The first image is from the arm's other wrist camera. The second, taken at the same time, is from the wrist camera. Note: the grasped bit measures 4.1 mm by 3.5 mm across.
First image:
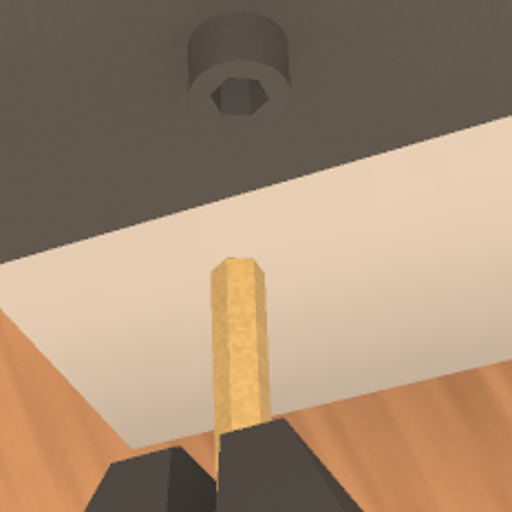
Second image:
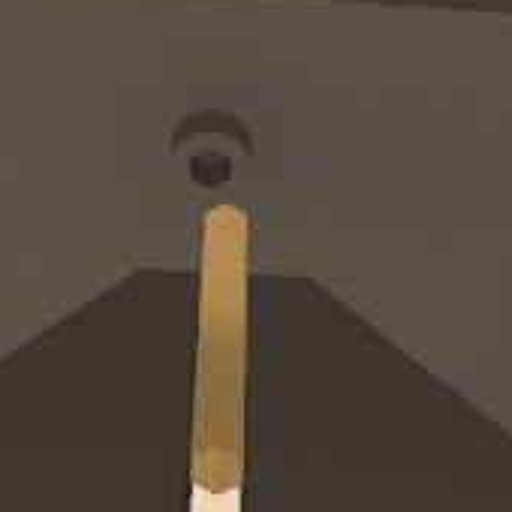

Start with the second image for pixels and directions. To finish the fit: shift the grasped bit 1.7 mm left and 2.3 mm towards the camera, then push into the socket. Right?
Not yet. That move goes the wrong way. Roll the grasped bit 2.6 degrees clockwise, as seen from its tail end. Move the grasped bit 1.7 mm left and 2.3 mm away from the camera. Then guide it straight in.
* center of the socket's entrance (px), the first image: (239, 97)
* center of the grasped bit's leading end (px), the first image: (237, 270)
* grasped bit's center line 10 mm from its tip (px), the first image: (241, 384)
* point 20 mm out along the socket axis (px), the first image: (248, 312)
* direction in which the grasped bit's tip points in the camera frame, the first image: [-0.02, -0.89, 0.46]
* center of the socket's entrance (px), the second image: (210, 168)
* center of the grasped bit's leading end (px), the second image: (225, 222)
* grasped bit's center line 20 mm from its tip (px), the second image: (220, 356)
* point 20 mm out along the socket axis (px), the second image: (203, 279)
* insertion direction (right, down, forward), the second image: [0.09, -0.40, 0.91]
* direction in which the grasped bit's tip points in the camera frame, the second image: [0.09, -0.40, 0.91]
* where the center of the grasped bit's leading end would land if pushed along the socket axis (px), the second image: (228, 147)
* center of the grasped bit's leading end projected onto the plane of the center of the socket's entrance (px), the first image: (232, 122)
